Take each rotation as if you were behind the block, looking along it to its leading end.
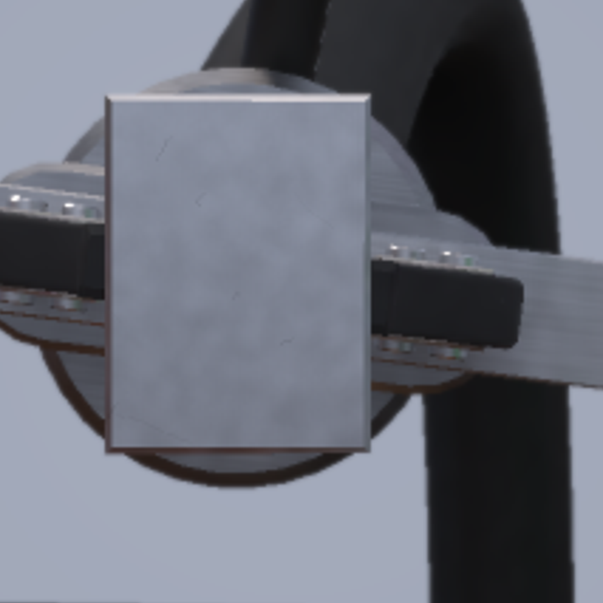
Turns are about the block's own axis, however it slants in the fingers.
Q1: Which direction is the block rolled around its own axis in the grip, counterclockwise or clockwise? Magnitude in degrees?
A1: 7 deg clockwise
